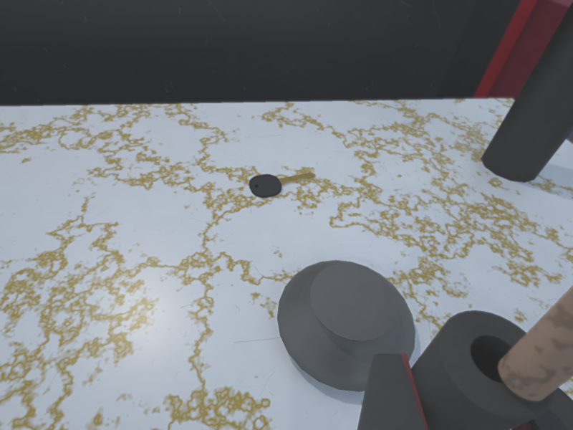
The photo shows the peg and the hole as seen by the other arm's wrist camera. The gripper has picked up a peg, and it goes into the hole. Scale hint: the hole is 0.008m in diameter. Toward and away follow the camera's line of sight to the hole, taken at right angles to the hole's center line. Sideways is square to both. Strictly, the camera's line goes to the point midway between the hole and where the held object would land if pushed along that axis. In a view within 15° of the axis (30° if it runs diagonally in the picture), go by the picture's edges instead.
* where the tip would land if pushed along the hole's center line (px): (519, 379)

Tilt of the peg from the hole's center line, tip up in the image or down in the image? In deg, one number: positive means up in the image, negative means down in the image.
-4

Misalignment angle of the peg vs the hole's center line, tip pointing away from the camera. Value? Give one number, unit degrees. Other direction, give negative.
-7

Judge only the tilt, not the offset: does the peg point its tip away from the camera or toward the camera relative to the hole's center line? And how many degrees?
7° toward
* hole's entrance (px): (495, 358)
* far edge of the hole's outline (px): (511, 347)
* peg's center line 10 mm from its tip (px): (559, 344)
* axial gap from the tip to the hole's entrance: 0.7 mm

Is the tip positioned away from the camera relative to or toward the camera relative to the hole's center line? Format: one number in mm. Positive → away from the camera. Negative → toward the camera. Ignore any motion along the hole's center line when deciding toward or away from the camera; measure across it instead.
0.6

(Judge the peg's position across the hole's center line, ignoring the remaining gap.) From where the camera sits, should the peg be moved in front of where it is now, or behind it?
in front
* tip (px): (522, 377)

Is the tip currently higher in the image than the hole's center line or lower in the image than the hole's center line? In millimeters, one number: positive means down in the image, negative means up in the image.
4.1

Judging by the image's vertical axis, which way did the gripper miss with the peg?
Down
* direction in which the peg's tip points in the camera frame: [-0.08, 0.77, 0.63]
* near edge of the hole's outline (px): (479, 370)
